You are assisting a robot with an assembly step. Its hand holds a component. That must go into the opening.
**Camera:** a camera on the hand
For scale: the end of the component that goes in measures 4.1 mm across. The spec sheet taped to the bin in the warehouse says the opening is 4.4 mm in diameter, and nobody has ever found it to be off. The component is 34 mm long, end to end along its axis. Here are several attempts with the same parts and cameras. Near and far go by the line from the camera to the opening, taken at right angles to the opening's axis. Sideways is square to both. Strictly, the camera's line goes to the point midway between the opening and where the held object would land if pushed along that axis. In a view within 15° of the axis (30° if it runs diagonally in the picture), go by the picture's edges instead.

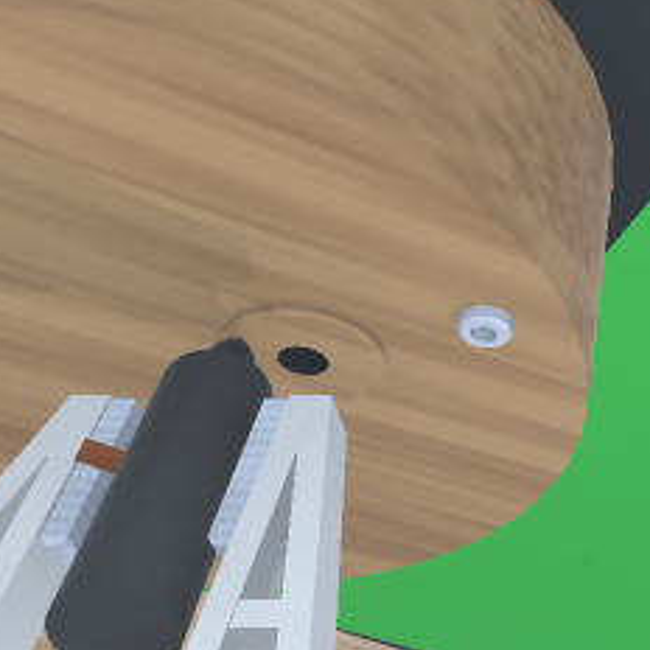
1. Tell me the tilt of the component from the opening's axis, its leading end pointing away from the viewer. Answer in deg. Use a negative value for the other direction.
16.8

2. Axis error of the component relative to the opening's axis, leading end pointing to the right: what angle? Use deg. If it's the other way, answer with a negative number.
2.9

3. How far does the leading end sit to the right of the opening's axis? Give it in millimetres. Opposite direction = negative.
-6

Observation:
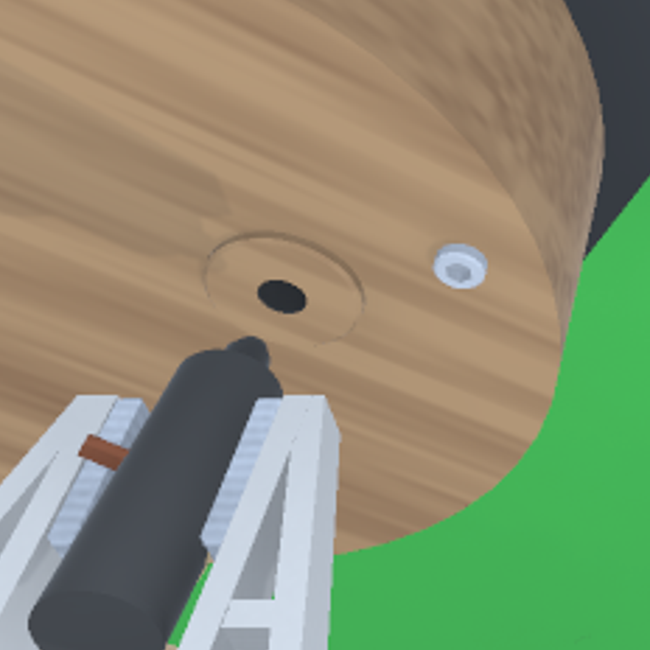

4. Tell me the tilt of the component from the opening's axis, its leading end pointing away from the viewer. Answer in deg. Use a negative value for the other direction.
9.3

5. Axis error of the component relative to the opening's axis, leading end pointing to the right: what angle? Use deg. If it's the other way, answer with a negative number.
3.2

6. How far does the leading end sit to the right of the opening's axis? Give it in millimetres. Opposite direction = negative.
-1

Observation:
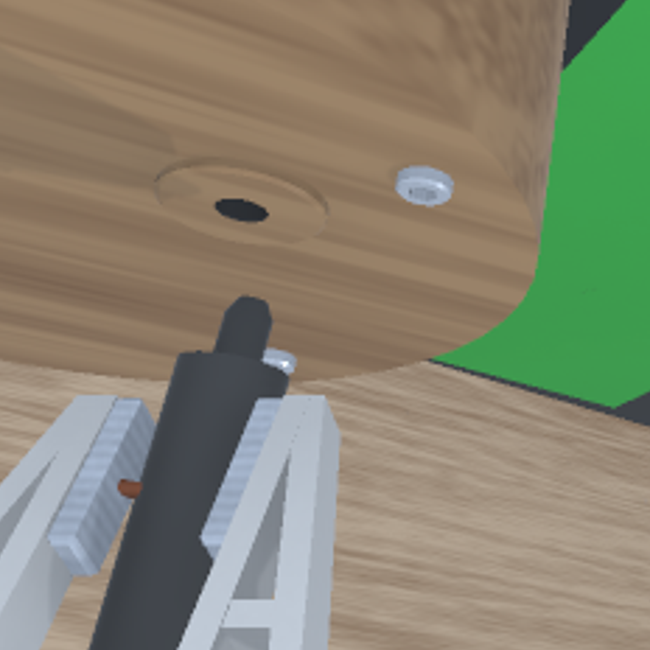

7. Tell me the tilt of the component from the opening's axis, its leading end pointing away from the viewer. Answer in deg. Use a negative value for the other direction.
-5.9

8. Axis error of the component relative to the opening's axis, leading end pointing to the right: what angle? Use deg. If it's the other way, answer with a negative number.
2.9

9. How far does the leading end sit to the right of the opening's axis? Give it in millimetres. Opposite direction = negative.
3

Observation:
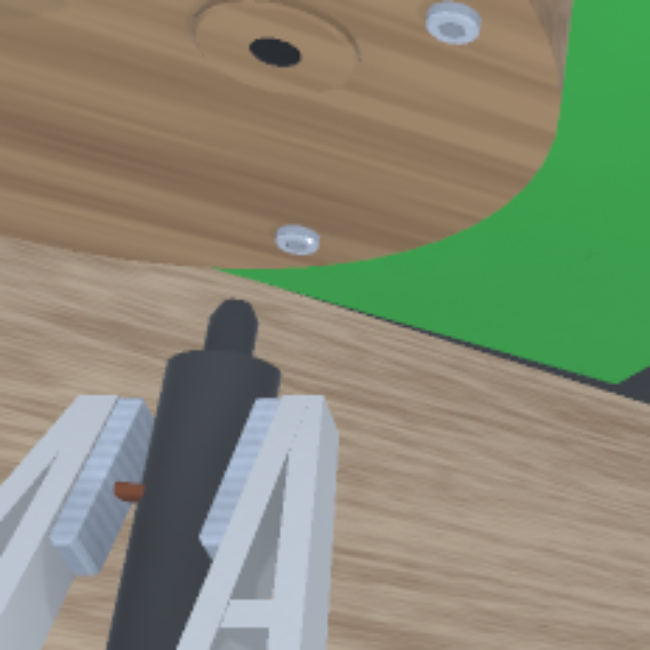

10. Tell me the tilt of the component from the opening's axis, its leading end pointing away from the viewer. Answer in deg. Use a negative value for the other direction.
-0.6

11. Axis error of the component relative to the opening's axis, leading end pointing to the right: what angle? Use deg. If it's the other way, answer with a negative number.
-1.8

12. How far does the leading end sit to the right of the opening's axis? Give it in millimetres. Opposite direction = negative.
2
